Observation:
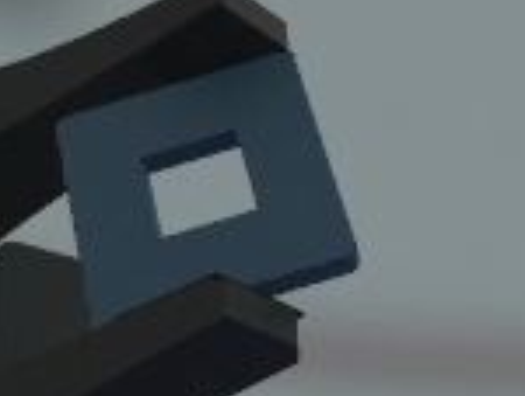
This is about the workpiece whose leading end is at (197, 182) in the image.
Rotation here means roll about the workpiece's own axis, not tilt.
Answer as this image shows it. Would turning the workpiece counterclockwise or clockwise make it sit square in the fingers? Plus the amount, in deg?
13° clockwise
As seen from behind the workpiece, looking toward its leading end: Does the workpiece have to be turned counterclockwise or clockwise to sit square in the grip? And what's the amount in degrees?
13° counterclockwise
